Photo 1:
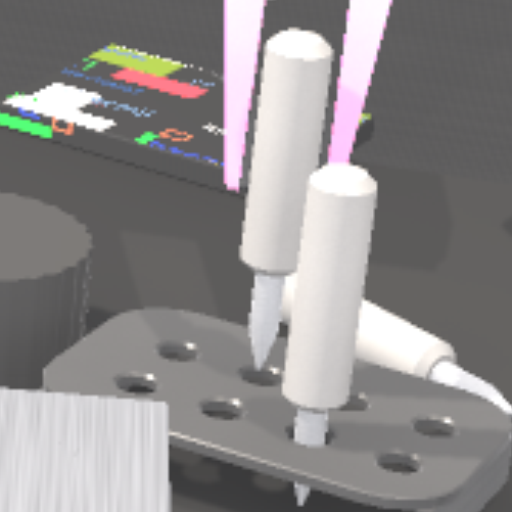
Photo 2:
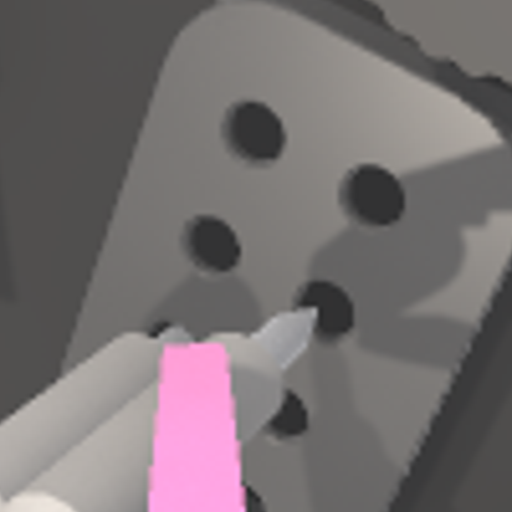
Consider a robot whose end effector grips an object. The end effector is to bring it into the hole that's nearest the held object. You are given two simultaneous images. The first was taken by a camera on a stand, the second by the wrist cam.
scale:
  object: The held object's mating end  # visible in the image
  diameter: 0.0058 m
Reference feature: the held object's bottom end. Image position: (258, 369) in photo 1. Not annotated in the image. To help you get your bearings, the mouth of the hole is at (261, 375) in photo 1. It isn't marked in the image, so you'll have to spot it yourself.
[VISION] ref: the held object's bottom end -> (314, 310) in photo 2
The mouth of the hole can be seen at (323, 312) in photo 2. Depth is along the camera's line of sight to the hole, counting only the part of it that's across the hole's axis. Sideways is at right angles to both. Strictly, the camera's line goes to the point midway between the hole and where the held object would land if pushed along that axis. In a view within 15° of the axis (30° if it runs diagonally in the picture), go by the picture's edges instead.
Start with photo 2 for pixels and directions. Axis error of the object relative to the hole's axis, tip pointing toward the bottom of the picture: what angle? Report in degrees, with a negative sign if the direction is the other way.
0
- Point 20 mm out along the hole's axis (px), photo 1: (273, 281)
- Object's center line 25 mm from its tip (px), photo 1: (273, 251)
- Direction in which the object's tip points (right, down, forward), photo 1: [-0.11, 0.88, 0.46]
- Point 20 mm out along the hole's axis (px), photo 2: (260, 370)
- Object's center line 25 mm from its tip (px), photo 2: (232, 385)
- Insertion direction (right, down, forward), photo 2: [0.46, -0.35, 0.82]
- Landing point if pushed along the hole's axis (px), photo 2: (319, 306)
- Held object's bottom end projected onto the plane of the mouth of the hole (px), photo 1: (257, 376)
